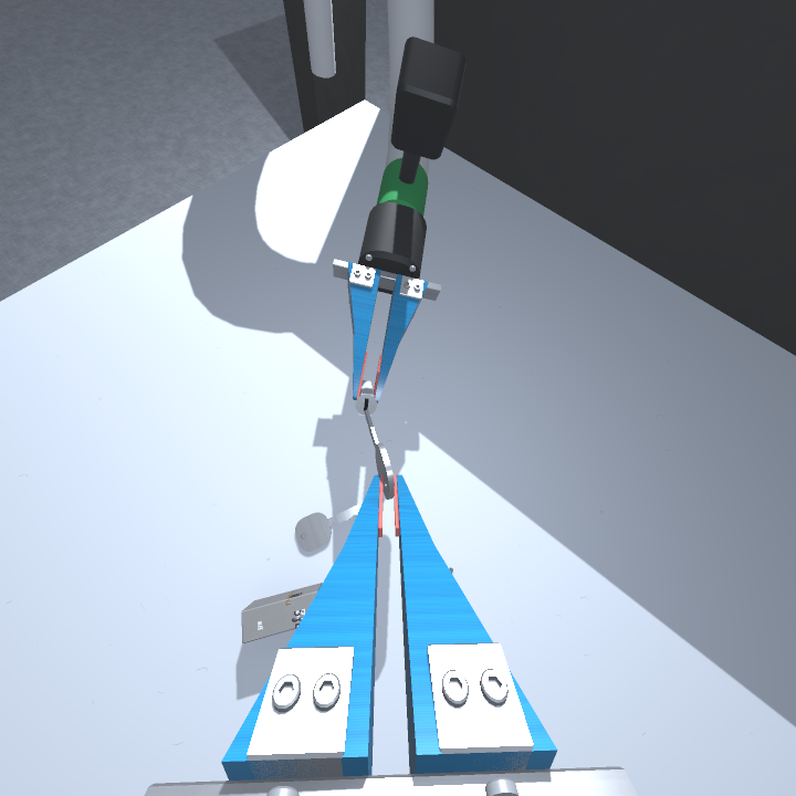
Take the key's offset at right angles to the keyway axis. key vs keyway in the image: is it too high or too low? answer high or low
low
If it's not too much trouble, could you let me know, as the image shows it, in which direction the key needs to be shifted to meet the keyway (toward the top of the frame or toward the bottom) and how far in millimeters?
Toward the top of the frame, 2.1 mm
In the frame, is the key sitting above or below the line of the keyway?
Below
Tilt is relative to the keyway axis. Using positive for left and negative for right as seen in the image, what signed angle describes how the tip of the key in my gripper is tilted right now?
11.1°
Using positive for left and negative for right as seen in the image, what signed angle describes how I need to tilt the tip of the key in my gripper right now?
-11.1°
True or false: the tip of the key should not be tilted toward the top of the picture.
True
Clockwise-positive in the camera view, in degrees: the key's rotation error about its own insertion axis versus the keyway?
-11.2°
